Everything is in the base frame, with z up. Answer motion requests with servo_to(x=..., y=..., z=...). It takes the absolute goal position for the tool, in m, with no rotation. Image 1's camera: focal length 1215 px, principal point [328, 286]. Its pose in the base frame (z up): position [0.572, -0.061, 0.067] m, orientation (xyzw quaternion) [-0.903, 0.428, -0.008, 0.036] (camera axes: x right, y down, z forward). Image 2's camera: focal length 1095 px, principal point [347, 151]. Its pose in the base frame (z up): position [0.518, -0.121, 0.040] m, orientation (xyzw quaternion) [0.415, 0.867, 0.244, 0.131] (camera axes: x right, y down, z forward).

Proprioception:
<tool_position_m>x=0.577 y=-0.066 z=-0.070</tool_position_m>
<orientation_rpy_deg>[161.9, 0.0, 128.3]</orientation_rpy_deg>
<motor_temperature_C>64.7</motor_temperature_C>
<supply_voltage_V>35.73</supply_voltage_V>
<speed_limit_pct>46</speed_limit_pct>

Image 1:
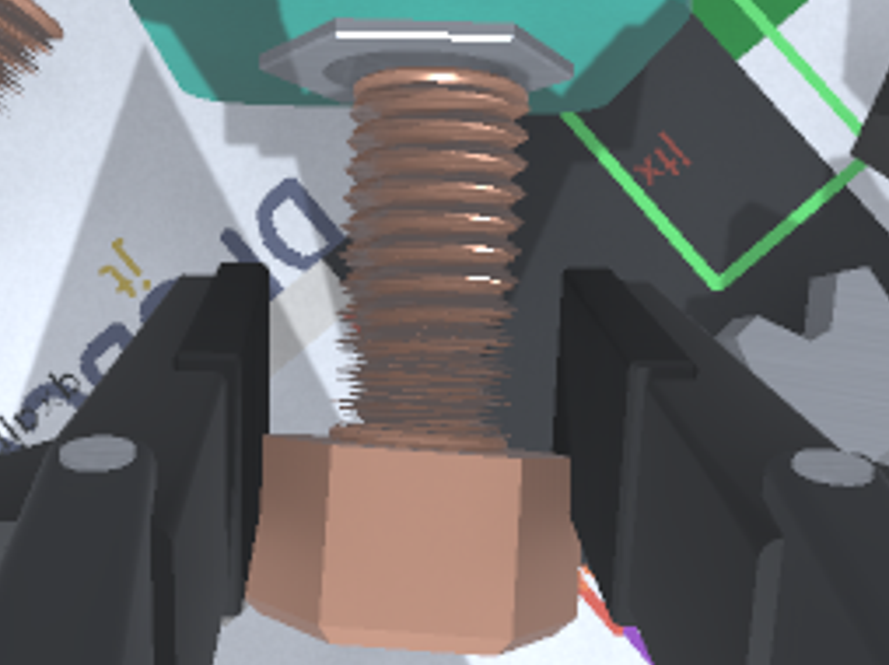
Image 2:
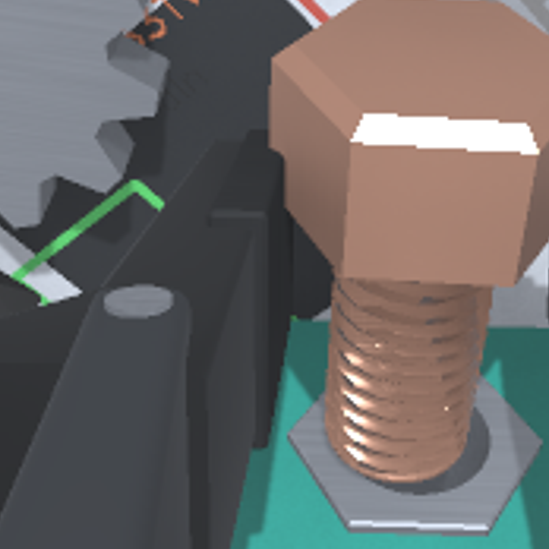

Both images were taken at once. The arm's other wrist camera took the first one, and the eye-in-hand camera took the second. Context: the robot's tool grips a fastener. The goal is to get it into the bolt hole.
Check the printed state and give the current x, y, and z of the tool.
x=0.577 y=-0.066 z=-0.070
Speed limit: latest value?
46%
